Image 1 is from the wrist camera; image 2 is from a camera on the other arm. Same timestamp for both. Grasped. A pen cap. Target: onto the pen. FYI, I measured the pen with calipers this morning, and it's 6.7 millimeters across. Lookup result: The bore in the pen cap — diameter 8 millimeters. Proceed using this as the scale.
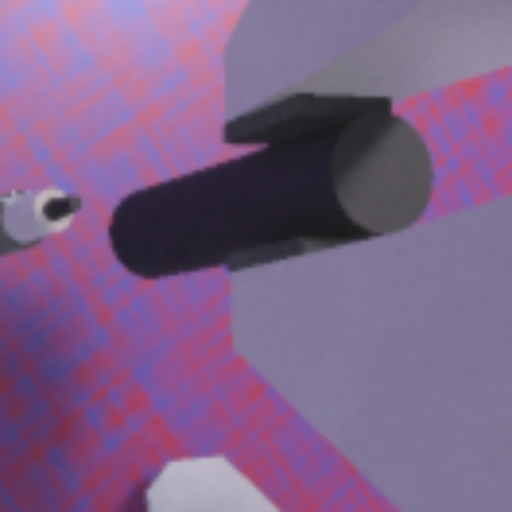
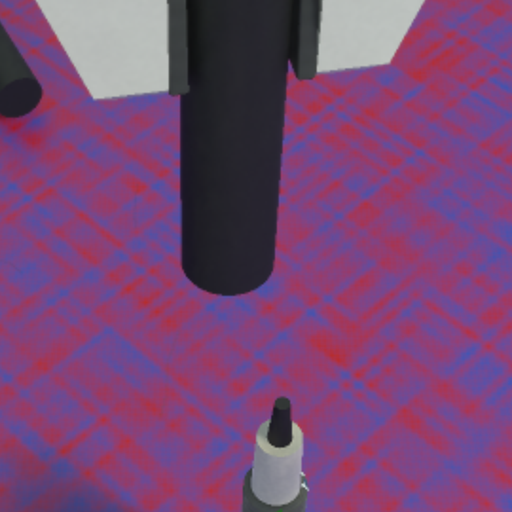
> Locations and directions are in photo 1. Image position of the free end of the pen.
[75, 203]
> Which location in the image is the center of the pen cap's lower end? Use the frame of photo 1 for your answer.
[148, 234]
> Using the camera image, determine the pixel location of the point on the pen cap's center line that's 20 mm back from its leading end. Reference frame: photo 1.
[232, 212]
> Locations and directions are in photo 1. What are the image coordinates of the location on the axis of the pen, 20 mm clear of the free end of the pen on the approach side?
[141, 182]
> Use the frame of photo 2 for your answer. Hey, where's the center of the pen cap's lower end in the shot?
[227, 261]
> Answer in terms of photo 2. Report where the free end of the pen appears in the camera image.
[282, 403]
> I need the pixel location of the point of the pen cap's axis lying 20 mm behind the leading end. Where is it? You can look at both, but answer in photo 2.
[232, 130]
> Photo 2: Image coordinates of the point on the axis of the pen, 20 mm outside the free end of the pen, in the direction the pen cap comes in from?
[290, 303]
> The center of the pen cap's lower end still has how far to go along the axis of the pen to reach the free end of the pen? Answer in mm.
26.0 mm
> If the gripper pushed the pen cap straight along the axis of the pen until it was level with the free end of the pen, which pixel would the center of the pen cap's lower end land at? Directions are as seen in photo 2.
[223, 396]
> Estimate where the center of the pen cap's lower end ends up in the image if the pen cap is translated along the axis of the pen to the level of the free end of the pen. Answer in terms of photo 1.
[61, 254]
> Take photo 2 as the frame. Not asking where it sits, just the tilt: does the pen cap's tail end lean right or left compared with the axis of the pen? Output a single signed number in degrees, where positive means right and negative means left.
0
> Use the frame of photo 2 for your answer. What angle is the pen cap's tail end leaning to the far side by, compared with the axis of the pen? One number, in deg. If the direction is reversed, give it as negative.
1
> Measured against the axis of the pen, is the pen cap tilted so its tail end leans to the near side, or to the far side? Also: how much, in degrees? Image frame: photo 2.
1° to the far side
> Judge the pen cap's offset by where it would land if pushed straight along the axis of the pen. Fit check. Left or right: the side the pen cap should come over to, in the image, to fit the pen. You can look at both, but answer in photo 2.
Right
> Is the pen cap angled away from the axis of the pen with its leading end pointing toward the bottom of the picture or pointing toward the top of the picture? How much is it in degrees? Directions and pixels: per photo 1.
1° down
